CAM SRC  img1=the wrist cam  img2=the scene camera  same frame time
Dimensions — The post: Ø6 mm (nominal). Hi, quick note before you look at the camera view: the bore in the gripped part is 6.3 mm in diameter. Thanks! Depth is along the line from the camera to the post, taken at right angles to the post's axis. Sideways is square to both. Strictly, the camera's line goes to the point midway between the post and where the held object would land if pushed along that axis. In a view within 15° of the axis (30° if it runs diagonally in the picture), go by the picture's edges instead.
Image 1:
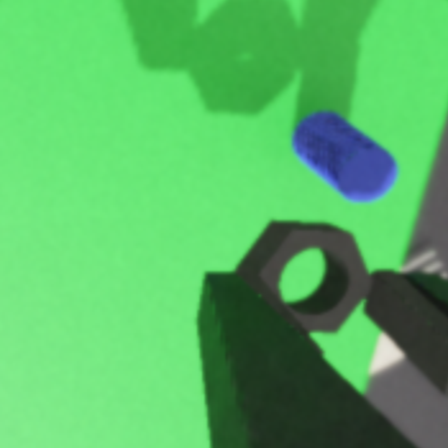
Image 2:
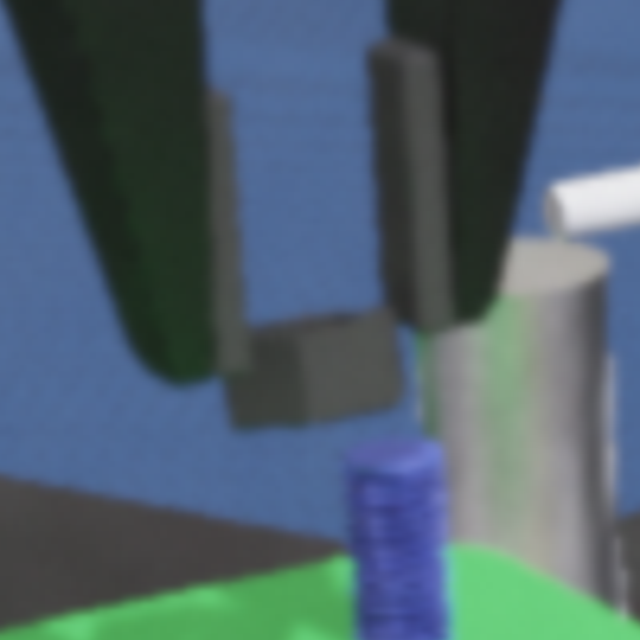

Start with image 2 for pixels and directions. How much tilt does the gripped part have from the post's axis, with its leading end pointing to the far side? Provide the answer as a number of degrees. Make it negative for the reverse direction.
-10

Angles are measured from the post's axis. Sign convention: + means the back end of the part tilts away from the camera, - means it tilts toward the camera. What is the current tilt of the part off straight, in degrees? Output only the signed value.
+10

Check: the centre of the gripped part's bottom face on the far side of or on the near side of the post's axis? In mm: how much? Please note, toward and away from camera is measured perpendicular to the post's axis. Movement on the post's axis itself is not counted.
Near side, 10.5 mm

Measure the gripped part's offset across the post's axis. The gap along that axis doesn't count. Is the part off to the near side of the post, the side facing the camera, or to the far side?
near

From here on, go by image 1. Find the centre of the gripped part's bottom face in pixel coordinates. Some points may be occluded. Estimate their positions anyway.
[290, 269]

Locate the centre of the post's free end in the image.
[368, 176]

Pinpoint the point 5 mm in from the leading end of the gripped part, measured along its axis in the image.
[314, 282]

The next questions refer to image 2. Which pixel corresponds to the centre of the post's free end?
[392, 452]

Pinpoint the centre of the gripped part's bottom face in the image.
[319, 414]

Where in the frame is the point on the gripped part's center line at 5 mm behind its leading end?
[305, 326]

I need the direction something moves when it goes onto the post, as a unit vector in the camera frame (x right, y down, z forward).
[0.02, 0.93, 0.36]

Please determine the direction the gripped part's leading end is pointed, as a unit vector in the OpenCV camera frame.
[0.13, 0.97, 0.20]

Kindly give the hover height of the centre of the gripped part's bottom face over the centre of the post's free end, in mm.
5.8 mm

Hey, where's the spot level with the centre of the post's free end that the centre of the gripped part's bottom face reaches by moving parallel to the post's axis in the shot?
[326, 513]

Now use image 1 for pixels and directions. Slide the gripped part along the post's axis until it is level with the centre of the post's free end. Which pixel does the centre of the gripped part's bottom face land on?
[267, 244]

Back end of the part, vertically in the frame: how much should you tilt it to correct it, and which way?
9°, down

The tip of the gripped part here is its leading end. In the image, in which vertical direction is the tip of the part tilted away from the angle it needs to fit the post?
Down
